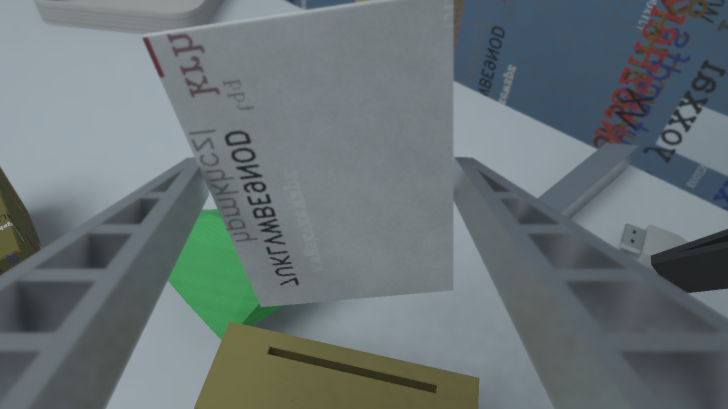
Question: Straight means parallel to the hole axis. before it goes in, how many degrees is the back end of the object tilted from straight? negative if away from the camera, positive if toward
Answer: -2°
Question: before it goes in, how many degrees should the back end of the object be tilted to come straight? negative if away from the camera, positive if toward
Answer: +2°
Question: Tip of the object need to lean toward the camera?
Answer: No
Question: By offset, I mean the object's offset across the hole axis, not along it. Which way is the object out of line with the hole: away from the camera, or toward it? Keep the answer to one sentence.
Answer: It is out of line away from the camera.
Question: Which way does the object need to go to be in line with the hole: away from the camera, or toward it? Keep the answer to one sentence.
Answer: It needs to go toward the camera.
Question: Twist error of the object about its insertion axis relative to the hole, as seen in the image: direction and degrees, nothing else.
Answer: counterclockwise 14°
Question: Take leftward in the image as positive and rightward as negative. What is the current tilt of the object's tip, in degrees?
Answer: -9°
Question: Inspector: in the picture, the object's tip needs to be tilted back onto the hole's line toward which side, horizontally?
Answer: Left
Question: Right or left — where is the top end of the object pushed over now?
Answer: It is pushed over to the left.
